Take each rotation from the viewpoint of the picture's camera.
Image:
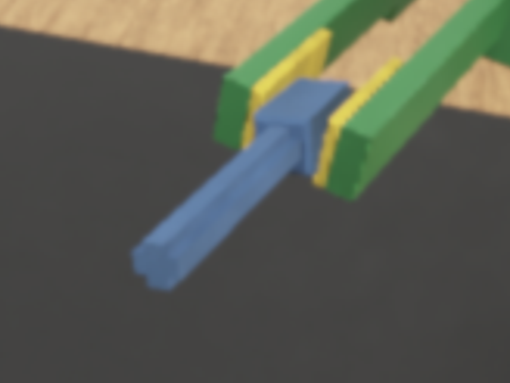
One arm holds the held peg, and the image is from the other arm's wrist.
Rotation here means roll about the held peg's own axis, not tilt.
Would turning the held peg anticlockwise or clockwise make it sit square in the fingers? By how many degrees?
clockwise, 18°

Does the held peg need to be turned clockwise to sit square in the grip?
yes
